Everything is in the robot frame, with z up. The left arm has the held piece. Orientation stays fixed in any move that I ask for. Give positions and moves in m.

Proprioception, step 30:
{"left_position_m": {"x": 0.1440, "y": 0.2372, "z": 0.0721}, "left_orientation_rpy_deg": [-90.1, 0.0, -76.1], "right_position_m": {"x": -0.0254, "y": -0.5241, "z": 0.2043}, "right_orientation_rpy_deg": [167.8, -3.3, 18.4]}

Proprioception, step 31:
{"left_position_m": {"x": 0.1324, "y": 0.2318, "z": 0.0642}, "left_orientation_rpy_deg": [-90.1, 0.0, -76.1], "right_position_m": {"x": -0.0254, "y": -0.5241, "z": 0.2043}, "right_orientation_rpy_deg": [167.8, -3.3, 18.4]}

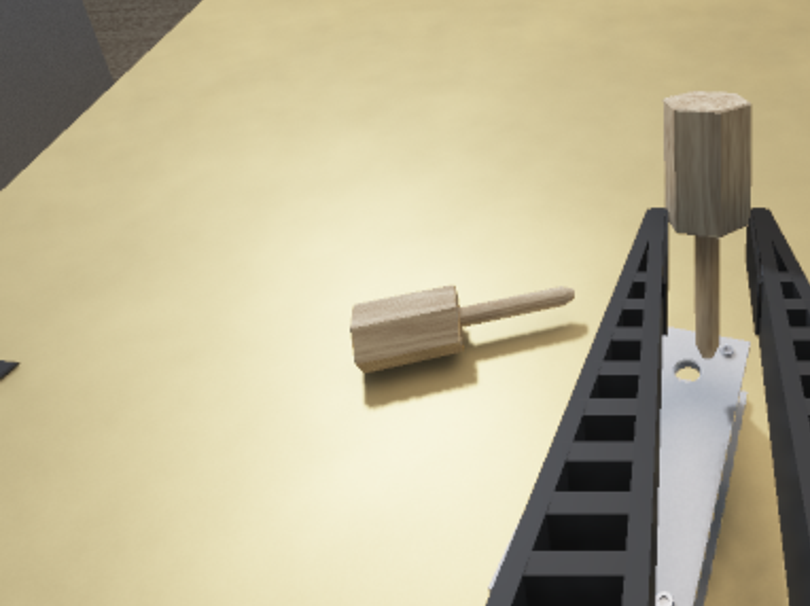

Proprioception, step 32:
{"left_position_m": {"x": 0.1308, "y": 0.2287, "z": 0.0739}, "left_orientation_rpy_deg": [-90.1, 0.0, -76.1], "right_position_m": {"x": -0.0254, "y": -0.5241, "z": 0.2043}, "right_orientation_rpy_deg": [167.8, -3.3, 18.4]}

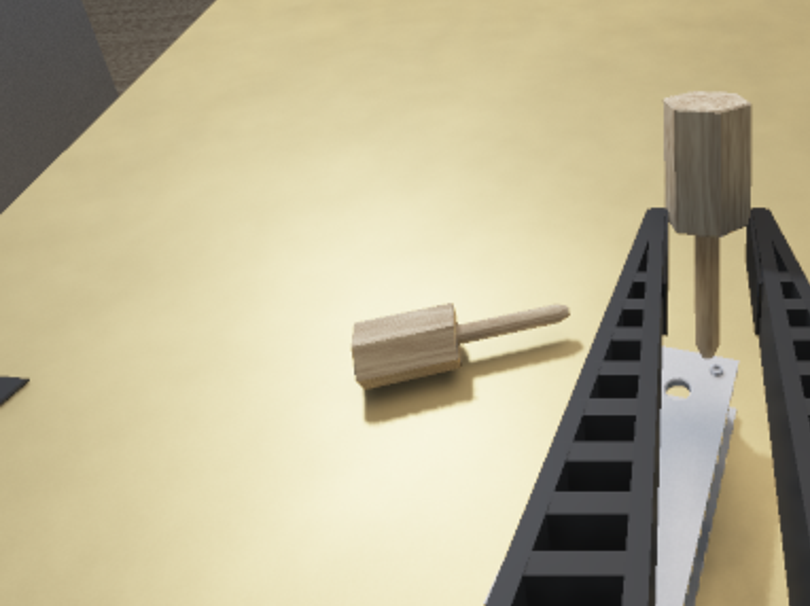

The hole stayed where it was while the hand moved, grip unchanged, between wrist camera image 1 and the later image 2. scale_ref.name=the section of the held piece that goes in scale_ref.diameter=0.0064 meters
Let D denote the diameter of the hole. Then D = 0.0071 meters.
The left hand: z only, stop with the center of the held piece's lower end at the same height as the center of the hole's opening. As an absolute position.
{"x": 0.1308, "y": 0.2287, "z": 0.0537}

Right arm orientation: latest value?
[167.8, -3.3, 18.4]

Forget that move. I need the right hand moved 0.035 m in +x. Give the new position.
{"x": 0.0096, "y": -0.5241, "z": 0.2043}
